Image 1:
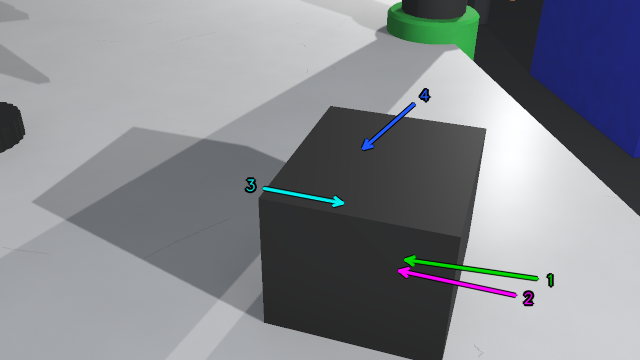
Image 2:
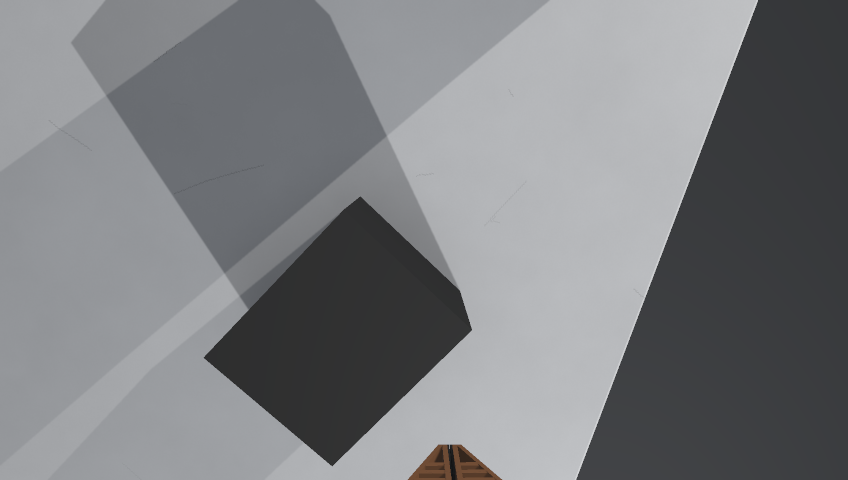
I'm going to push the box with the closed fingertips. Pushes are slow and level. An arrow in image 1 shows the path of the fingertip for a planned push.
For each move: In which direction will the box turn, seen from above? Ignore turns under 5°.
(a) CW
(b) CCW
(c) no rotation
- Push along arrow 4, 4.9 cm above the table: b
